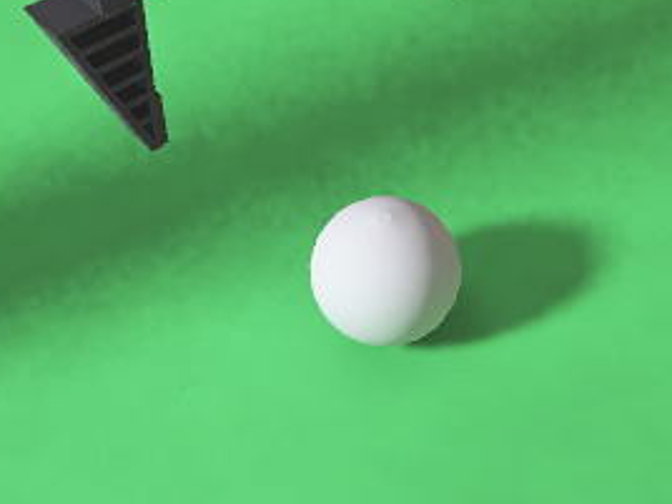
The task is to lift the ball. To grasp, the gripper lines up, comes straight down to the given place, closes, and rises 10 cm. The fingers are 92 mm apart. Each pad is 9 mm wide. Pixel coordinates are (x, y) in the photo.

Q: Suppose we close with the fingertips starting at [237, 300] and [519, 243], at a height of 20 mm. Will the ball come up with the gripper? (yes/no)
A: yes
